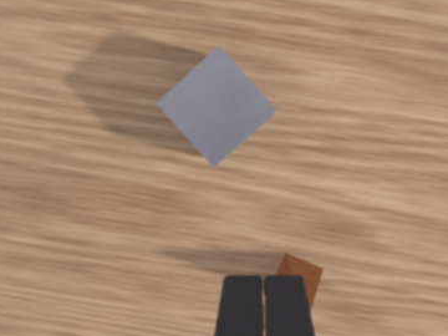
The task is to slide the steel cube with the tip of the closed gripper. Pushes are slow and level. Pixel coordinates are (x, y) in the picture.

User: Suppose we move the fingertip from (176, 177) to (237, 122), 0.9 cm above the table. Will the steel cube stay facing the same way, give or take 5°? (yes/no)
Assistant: no
